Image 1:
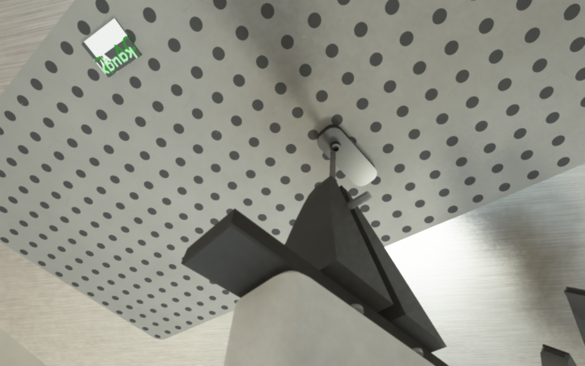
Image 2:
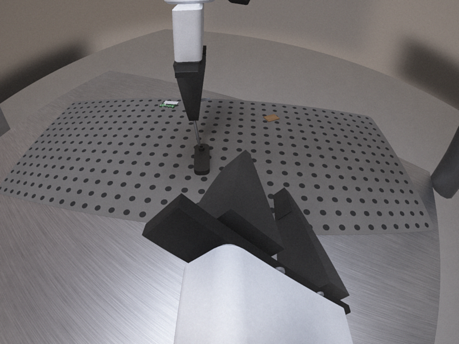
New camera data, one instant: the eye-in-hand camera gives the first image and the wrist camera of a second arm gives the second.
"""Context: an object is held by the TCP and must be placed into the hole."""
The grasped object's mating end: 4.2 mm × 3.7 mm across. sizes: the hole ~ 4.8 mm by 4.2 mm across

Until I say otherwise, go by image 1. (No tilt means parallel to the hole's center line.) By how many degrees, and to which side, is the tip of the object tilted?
5° to the right
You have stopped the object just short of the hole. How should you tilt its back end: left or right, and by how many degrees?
Right, 5°
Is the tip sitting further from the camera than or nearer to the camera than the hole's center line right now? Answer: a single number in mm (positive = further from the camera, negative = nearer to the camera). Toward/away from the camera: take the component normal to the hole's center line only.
1.2
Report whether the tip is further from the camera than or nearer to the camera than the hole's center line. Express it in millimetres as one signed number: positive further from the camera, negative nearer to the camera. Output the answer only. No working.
1.2
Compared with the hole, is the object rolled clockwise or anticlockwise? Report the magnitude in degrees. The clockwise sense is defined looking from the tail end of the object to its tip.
Hard to tell from this view: somewhere between 24° clockwise and 21° anticlockwise. I'd look again from closer, or from another side.
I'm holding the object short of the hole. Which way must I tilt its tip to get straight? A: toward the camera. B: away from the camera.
B
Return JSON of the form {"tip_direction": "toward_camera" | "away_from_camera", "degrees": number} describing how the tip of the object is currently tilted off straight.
{"tip_direction": "toward_camera", "degrees": 3}
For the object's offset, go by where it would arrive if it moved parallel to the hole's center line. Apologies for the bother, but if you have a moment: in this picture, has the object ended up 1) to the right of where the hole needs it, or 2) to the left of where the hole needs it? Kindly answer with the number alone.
2
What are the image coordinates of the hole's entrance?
[335, 148]
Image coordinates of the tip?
[333, 152]
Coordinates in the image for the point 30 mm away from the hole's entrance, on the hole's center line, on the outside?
[339, 168]
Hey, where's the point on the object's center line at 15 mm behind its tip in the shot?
[332, 163]
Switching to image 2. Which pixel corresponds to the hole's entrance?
[201, 146]
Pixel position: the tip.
[199, 145]
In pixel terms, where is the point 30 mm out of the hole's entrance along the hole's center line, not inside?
[200, 128]
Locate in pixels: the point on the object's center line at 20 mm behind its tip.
[196, 133]
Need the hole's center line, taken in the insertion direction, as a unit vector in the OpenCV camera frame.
[-0.03, 0.71, 0.70]
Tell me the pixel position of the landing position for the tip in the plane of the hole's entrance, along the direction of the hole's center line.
[199, 146]
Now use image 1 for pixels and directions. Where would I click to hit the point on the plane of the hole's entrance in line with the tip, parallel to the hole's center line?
[332, 151]
